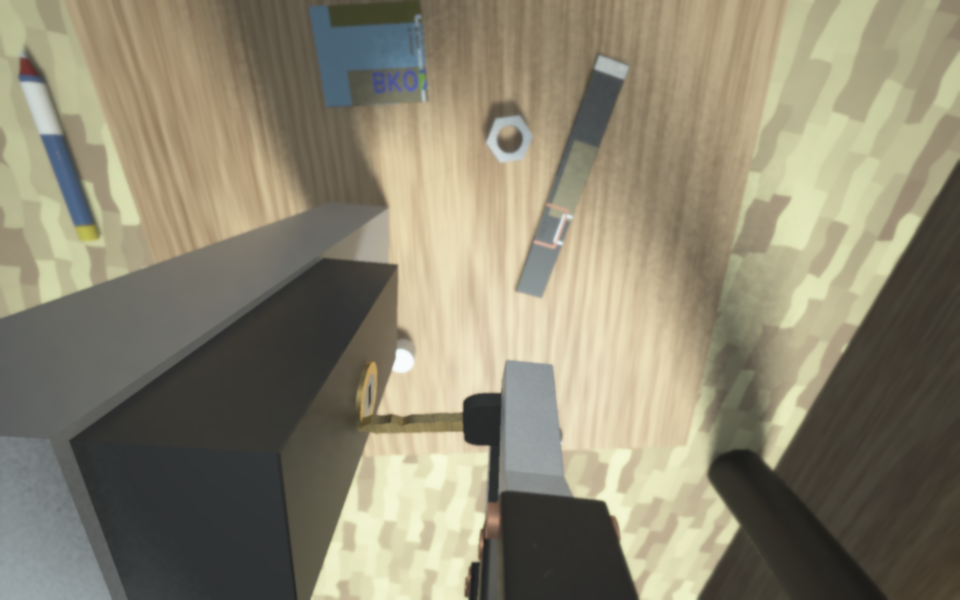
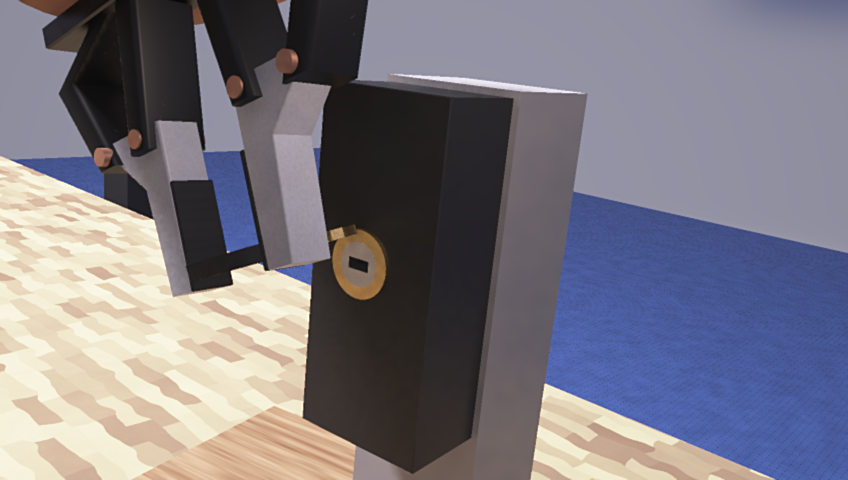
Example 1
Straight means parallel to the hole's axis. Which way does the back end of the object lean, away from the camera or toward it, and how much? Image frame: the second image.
Toward the camera, 5 degrees.
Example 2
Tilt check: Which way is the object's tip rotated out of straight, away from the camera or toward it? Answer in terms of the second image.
The tip is rotated 5° away from the camera.
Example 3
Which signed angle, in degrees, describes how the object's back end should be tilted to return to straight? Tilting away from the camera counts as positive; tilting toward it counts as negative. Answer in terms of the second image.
+5°
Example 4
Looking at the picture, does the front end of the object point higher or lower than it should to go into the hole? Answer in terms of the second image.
higher
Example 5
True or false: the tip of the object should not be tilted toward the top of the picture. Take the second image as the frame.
True
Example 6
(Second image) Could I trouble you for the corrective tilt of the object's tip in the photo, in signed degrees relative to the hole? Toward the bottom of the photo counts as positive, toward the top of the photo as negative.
+3°
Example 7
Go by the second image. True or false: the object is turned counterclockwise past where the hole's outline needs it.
True
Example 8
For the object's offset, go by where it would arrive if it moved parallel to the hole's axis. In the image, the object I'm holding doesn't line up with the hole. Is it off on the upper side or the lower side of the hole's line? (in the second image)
upper
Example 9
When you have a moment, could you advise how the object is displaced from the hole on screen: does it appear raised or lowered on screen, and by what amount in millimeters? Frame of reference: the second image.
Raised, 9.2 mm
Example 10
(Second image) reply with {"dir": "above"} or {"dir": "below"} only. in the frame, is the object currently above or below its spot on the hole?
{"dir": "above"}
